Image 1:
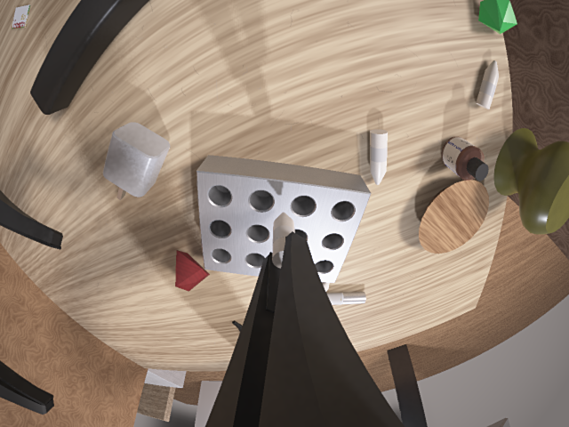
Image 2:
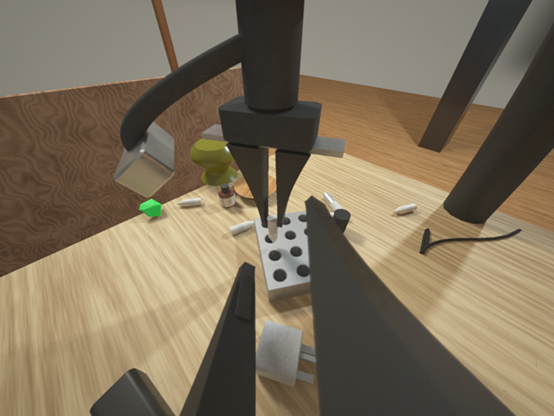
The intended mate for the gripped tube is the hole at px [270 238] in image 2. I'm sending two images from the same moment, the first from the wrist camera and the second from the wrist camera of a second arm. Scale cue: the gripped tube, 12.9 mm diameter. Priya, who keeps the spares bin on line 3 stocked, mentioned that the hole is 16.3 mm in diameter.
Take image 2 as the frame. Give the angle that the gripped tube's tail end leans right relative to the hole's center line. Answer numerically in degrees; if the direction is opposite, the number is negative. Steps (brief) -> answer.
Tip at [274, 241]
30 mm back along its center line: [273, 225]
If it were straight, that would be at [273, 225]
The difference has a component of 0.8 px left
At about 0.81 px/mm, that's 0.8 / 0.81 = 1.0 mm
Its tail end leans asin(1.0 / 30) = 2° that way, so its tip points right
So: -2

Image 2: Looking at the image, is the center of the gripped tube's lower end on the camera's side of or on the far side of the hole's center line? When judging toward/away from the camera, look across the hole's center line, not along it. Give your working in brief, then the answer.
Image 2: tip at [274, 241], hole at [270, 238]
Image 1: tip at [283, 214], hole at [303, 206]
Let g be the gap along the axis, d the offset away from image 2's camera, and s the offset to the right in image 2
s ≈ 4.7 mm
In image 2 it looks -4.2 mm out along the axis: 0.64 g + 0.77 d - 0.01 s = -4.2
In image 1 it looks -13.6 mm across the axis (right is positive): 0.89 d - 0.46 s = -13.6
Solving: g = 9.0 mm, d = -12.9 mm
So: Camera's side

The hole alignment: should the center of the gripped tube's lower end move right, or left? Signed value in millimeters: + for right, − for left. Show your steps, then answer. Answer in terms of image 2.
Tip at [274, 241], hole at [270, 238]
Gap along the axis ≈ 8.9 mm
Pushed straight in, it lands at [274, 245]
Its miss has a component of 3.4 px right
Scale that way ≈ 0.72 px/mm
Offset = 3.4 / 0.72 = 4.7 mm
So: -4.7
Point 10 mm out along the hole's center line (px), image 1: [304, 214]
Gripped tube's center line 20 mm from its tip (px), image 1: [283, 232]
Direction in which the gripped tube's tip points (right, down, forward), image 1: [-0.02, -0.54, 0.84]
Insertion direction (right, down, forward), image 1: [0.00, -0.57, 0.82]
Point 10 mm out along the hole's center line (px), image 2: [270, 233]
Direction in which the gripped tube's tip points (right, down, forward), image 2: [0.03, 0.75, 0.66]
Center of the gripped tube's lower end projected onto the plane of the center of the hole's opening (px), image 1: [283, 206]
